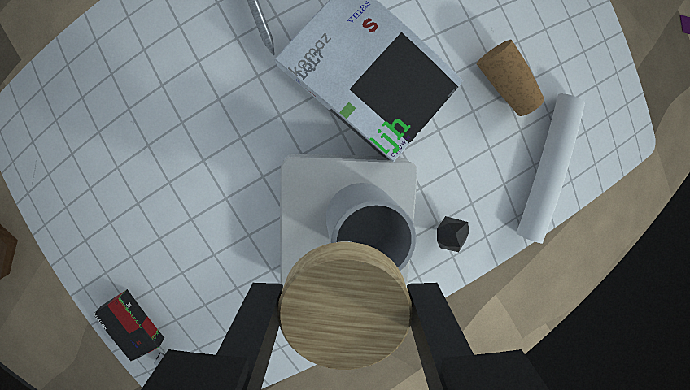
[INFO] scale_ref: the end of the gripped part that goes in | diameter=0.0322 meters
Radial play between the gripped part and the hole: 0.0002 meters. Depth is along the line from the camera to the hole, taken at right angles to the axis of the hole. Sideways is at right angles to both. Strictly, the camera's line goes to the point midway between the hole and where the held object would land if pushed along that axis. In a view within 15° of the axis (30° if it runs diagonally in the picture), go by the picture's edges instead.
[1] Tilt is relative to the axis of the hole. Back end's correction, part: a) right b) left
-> a
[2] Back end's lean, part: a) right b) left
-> b
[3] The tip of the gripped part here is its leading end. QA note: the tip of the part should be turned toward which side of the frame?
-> Left
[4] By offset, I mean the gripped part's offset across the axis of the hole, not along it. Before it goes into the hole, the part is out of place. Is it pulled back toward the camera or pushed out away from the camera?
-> Pushed out
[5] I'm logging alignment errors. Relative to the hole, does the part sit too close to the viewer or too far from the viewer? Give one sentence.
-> It sits too far from the viewer.
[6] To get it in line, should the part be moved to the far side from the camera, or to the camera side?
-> To the camera side, 6.6 mm.
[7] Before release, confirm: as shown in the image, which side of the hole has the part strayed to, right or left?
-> Left
